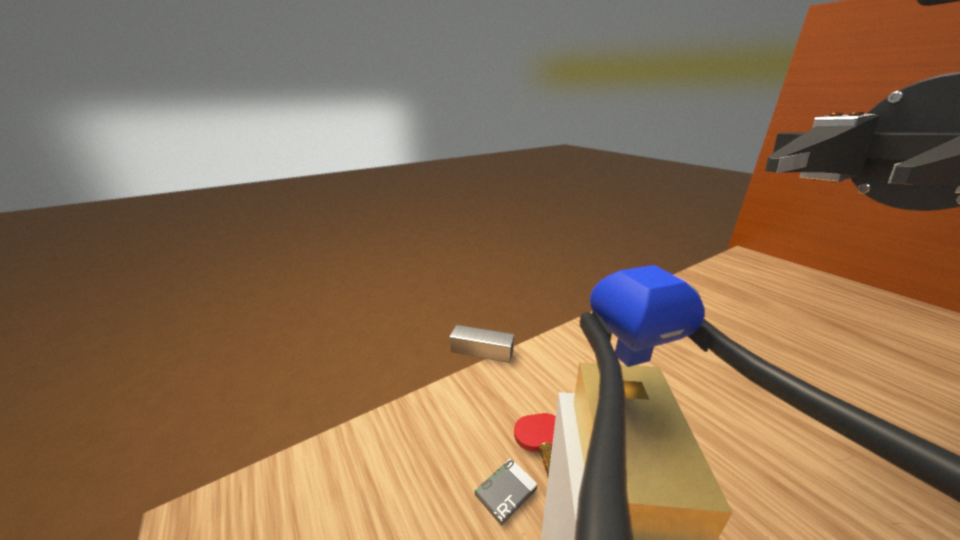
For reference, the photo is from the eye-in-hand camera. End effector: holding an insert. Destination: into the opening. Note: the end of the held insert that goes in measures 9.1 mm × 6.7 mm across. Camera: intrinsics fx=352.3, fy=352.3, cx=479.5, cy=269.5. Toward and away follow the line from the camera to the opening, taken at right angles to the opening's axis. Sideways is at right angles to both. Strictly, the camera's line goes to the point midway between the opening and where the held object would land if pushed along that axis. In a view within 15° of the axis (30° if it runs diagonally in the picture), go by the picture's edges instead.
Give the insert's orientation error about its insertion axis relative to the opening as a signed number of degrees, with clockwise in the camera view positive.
-25°
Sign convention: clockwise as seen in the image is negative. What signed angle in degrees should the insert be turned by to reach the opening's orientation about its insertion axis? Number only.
-25
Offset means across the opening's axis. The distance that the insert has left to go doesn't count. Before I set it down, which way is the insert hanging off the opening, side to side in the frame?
Left
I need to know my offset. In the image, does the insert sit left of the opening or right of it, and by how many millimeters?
Left of it, 1.5 mm
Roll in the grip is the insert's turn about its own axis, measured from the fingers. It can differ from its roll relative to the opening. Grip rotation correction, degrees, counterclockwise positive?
-20°
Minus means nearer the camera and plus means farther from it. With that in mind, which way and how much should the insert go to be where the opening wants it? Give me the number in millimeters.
-4.2 mm
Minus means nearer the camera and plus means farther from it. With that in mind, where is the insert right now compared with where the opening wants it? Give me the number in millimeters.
+4.2 mm
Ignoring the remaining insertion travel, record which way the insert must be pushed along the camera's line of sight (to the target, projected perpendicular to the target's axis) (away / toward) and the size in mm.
Toward, 4.2 mm
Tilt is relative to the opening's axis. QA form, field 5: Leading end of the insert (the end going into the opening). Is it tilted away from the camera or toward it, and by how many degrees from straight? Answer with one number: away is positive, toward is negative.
-3°
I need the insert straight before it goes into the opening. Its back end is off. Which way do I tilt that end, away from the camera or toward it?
Toward the camera.
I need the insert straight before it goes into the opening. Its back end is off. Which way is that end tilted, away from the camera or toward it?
Away from the camera.
